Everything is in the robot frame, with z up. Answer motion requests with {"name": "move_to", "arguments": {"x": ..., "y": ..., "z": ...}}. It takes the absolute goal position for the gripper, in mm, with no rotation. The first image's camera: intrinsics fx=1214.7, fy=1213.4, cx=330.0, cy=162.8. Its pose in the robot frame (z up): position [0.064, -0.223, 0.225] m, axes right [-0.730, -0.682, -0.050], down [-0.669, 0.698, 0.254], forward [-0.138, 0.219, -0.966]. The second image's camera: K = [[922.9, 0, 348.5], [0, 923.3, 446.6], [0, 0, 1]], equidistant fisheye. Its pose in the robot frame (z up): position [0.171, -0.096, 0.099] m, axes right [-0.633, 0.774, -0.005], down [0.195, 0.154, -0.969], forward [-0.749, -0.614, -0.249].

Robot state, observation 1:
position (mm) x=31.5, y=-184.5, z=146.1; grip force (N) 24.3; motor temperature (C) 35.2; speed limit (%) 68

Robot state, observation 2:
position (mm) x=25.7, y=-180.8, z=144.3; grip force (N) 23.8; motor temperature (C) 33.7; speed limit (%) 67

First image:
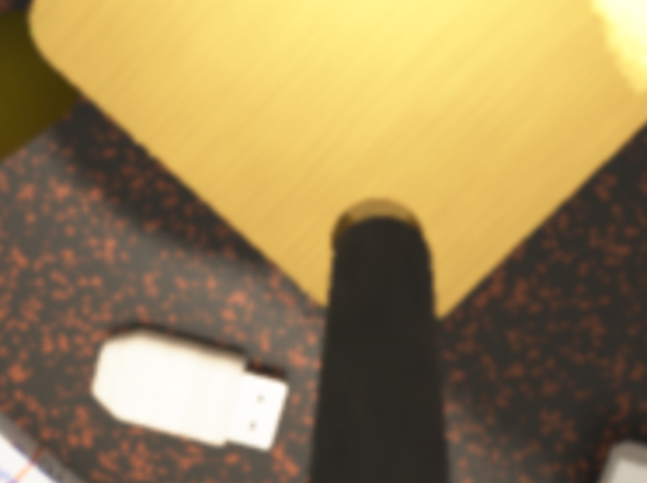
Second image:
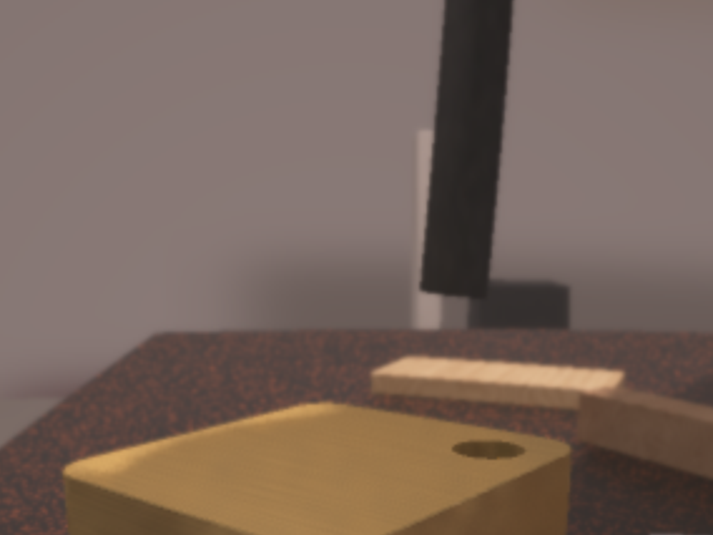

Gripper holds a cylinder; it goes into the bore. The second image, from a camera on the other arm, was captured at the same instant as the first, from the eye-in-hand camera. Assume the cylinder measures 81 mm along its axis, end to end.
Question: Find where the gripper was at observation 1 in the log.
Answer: x=31.5, y=-184.5, z=146.1
